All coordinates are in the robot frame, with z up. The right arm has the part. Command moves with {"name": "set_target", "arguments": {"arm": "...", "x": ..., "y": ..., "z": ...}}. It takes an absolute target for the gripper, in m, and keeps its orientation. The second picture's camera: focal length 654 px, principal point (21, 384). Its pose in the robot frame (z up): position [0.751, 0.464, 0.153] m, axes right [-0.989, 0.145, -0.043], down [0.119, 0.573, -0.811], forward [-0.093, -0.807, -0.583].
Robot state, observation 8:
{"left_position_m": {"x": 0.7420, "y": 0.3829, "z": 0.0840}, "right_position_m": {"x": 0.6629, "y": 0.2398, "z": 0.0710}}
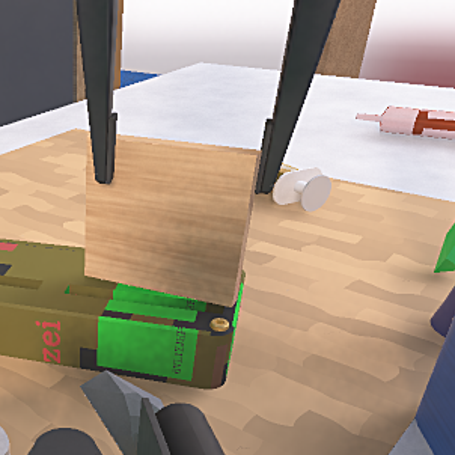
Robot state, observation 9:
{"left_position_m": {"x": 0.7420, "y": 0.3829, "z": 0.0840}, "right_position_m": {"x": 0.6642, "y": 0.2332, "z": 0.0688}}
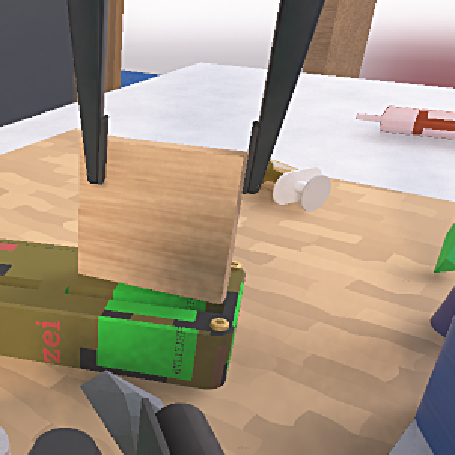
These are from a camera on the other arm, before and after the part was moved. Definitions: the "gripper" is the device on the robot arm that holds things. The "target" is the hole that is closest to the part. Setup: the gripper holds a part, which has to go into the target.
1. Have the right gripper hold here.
{"name": "set_target", "arguments": {"arm": "right", "x": 0.6642, "y": 0.2332, "z": 0.0688}}
